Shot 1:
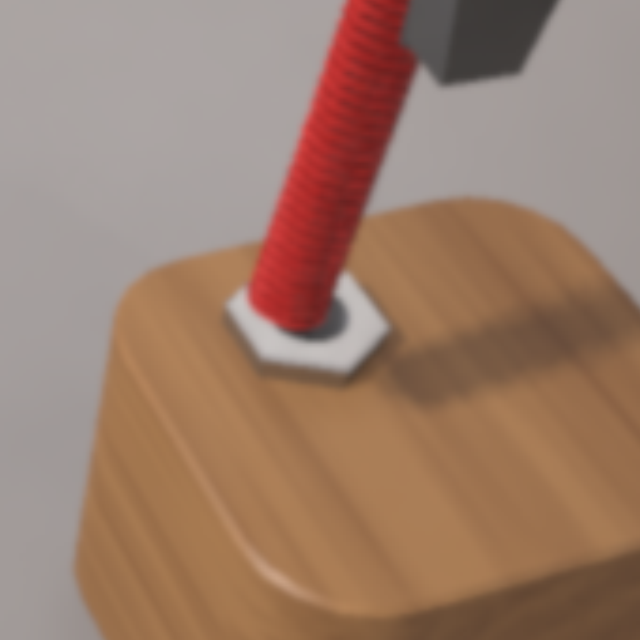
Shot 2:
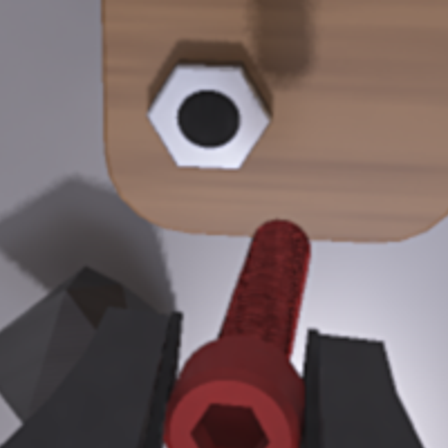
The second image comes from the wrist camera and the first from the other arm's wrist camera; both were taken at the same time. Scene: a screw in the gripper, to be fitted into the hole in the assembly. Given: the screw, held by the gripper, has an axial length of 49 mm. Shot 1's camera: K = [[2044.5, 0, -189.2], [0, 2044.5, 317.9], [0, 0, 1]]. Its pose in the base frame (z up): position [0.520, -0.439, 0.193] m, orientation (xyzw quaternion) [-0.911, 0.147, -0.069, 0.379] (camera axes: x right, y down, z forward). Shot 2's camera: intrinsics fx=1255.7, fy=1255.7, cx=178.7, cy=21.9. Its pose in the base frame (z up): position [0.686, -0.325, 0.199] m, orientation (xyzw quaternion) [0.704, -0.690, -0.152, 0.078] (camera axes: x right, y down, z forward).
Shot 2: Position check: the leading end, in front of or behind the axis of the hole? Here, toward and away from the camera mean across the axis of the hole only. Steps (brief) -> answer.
Shot 2: leading end at (281, 247), hole at (208, 119)
Shot 1: leading end at (285, 305), hole at (308, 313)
Let g be the gap along the axis, d the offset away from shot 2's camera, and s the offset to the right in shot 2
s ≈ 11.5 mm
In shot 2 it looks 13.8 mm out along the axis: 0.4 g + 0.91 d - 0.08 s = 13.8
In shot 1 it looks 0.2 mm out along the axis: 0.73 g - 0.36 d - 0.57 s = 0.2
Solving: g = 14.2 mm, d = 10.0 mm
Answer: behind
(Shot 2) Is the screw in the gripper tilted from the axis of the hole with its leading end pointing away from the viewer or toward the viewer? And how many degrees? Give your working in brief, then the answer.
Leading end at (281, 247)
30 mm back along its center line: (254, 348)
If it were straight, that would be at (272, 389)
The difference has a component of 36.0 px toward the viewer
At about 8.31 px/mm, that's 36.0 / 8.31 = 4.3 mm
Its back end leans asin(4.3 / 30) = 8° that way, so its leading end points away from the viewer
Answer: away, 8 degrees
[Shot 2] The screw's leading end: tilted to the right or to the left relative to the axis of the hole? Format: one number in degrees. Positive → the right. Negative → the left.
+5
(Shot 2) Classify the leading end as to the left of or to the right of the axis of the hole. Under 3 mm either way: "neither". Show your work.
Leading end at (281, 247), hole at (208, 119)
Gap along the axis ≈ 14.1 mm
Pushed straight in, it lands at (284, 197)
Its miss has a component of 85.3 px to the right
Scale that way ≈ 7.4 px/mm
Offset = 85.3 / 7.4 = 11.5 mm
Answer: right
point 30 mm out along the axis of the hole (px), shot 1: (367, 85)
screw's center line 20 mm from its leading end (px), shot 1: (348, 129)
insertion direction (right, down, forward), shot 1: [-0.01, 0.71, 0.70]
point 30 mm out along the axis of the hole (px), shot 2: (185, 224)
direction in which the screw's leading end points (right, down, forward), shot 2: [0.17, -0.17, 0.97]
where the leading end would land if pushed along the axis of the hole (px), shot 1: (260, 407)
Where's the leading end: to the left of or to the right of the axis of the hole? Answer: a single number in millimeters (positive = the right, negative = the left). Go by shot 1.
-2.3
